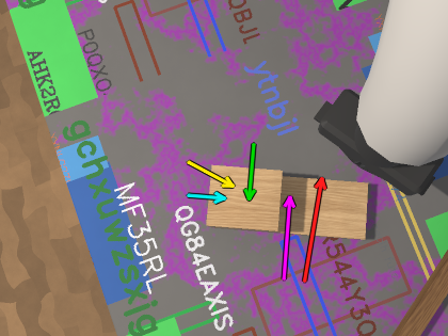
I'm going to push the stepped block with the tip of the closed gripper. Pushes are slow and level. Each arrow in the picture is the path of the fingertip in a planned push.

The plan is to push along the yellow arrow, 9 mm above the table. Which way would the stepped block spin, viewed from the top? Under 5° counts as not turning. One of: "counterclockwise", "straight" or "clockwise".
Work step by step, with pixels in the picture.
The push goes from (188, 162) to (232, 185).
In the picture, it goes mostly right.
The center of mass is at (269, 202).
The push's line passes through the center of mass.
Pushing right, through the center of mass, slides it with almost no turn.
Answer: straight
